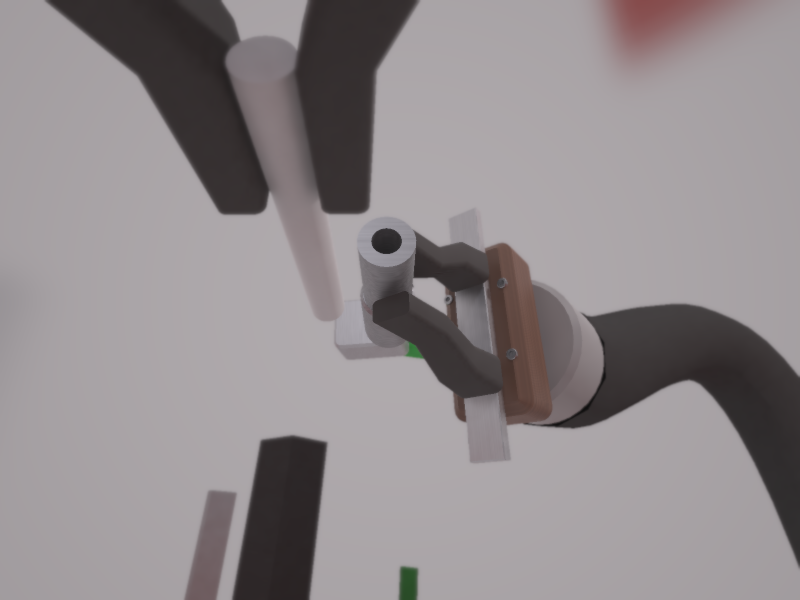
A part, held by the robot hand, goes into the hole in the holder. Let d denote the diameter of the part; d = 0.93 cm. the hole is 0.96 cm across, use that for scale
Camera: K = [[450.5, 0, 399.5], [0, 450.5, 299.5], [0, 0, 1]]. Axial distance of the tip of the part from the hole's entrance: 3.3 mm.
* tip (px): (327,306)
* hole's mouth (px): (386,241)
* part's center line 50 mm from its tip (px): (296,188)
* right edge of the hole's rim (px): (401,239)
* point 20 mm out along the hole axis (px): (385,200)
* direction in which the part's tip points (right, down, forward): [-0.03, 0.44, 0.90]
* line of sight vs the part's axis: 26 degrees
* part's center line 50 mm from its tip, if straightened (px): (291,191)
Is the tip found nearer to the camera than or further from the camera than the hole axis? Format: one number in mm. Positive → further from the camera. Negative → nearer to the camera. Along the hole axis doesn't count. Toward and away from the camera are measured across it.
-21
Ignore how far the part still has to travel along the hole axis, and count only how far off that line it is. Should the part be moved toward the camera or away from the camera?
away from the camera
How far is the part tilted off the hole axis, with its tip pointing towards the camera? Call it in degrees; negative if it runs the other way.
1
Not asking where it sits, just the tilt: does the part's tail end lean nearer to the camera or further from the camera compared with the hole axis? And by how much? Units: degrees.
further, 1 degree
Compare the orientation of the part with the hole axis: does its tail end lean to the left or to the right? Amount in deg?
right, 1 degree
